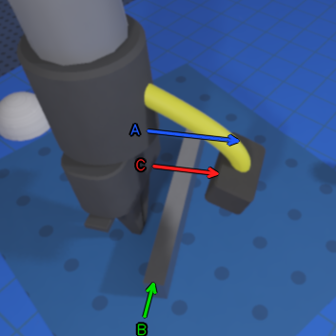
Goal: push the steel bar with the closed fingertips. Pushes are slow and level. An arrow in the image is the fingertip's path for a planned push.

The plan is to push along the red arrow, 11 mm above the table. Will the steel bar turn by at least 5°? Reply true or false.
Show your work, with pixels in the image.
The push goes from (154, 166) to (216, 173).
In the image, it goes mostly right.
The center of mass is at (178, 201).
The push's line passes above the center of mass.
Pushing right, above the center of mass, turns it clockwise.
Answer: true
